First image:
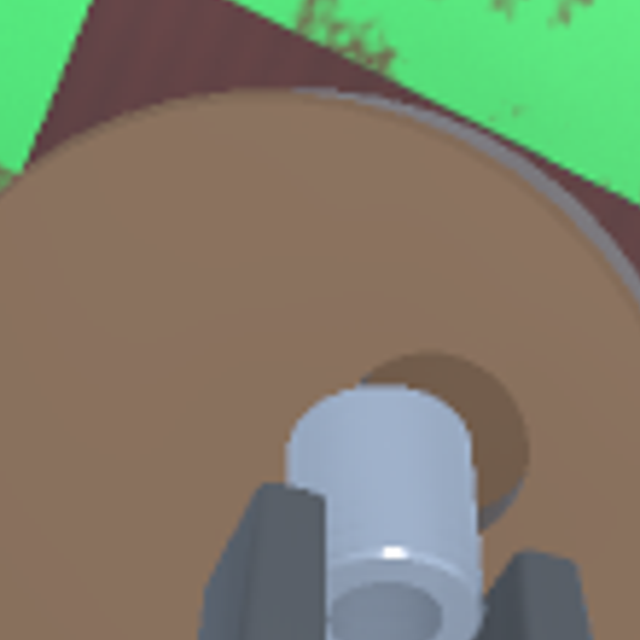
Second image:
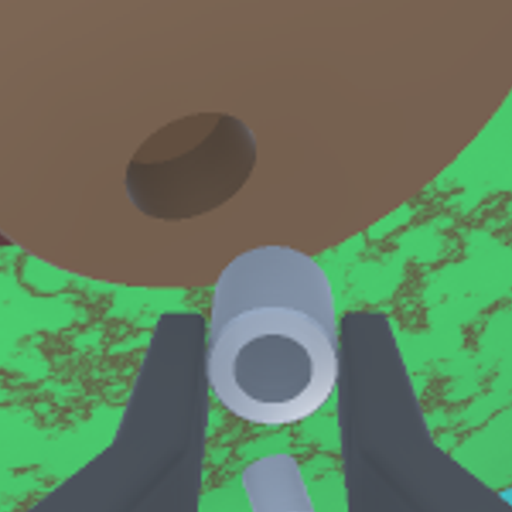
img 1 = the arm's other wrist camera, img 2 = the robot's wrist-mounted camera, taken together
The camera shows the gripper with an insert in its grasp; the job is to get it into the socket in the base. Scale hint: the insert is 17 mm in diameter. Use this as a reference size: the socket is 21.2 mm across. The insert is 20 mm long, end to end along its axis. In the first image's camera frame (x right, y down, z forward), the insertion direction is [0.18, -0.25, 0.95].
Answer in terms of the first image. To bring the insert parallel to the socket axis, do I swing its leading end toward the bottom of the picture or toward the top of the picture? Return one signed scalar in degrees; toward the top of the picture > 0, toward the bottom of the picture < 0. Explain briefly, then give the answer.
Leading end at (379, 452)
10 mm back along its center line: (382, 532)
If it were straight, that would be at (360, 476)
The difference has a component of 60.3 px toward the bottom of the picture
At about 10.99 px/mm, that's 60.3 / 10.99 = 5.5 mm
Its tail end leans asin(5.5 / 10) = 33° that way, so its leading end points toward the top of the picture
So: -33
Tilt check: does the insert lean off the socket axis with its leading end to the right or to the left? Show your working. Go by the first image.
Leading end at (379, 452)
10 mm back along its center line: (382, 532)
If it were straight, that would be at (360, 476)
The difference has a component of 18.7 px to the right
At about 11.16 px/mm, that's 18.7 / 11.16 = 1.7 mm
Its tail end leans asin(1.7 / 10) = 10° that way, so its leading end points to the left
So: left
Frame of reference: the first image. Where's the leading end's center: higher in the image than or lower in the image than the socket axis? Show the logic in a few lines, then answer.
Leading end at (379, 452), socket at (430, 449)
Gap along the axis ≈ 25.1 mm
Pushed straight in, it lands at (418, 404)
Its miss has a component of 45.2 px toward the top of the picture
Scale that way ≈ 9.13 px/mm
Offset = 45.2 / 9.13 = 5.0 mm
So: higher
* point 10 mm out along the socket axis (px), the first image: (417, 469)
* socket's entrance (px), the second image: (192, 168)
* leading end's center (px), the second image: (273, 301)
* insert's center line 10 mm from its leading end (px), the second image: (273, 333)
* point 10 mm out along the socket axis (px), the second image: (215, 214)
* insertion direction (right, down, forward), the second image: [-0.38, -0.78, 0.50]
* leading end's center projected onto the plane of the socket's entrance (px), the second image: (211, 183)
